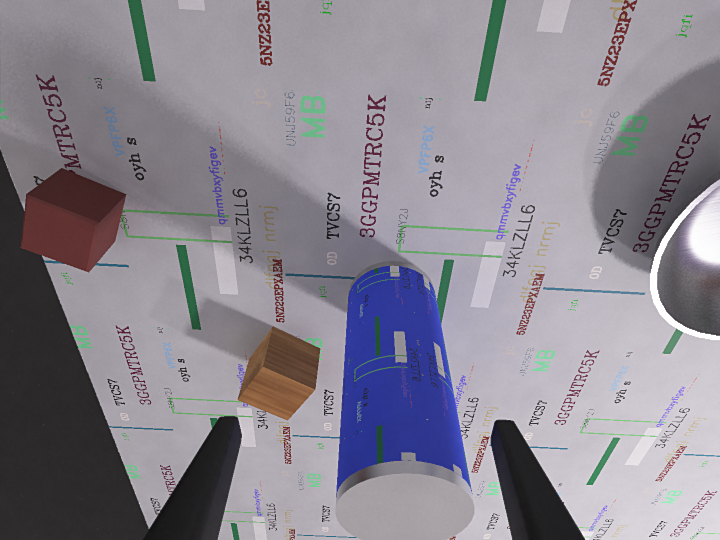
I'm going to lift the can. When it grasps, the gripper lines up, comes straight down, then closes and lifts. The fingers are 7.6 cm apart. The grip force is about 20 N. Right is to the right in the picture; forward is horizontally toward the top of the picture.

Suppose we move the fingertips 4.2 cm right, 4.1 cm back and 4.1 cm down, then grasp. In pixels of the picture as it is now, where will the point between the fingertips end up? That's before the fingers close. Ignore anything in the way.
(465, 409)

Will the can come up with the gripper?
No.

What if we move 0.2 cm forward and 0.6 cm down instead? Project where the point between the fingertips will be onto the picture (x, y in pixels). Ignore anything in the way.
(365, 408)

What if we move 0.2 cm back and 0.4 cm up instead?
(365, 443)

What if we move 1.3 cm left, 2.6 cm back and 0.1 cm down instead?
(327, 475)

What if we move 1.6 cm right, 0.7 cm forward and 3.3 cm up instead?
(432, 528)
